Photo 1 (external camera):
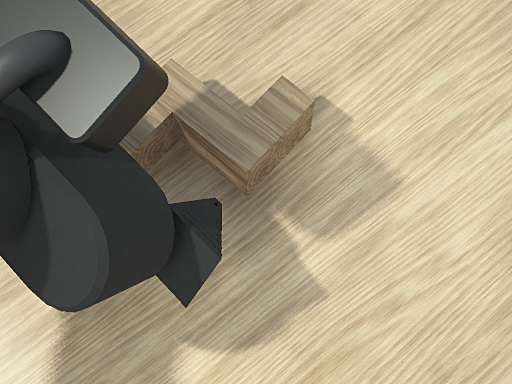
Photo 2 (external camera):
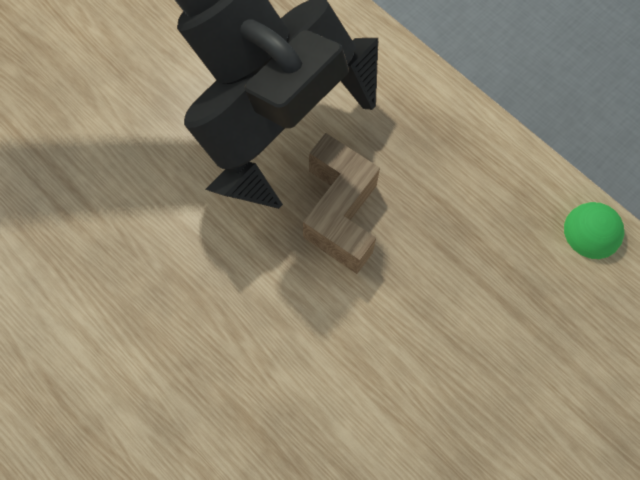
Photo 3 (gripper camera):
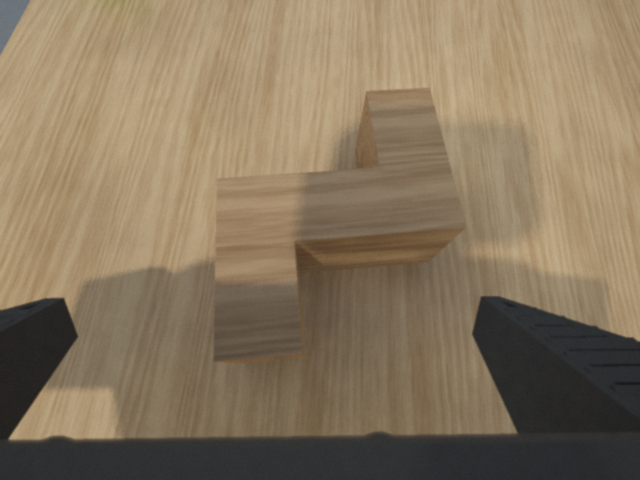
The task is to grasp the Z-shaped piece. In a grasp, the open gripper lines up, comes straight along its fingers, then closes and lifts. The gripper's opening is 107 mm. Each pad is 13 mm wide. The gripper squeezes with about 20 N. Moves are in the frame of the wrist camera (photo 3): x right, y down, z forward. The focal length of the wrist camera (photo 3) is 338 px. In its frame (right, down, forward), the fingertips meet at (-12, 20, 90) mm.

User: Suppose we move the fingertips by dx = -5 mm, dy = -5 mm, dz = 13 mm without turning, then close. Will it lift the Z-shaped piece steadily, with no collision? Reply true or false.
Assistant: true
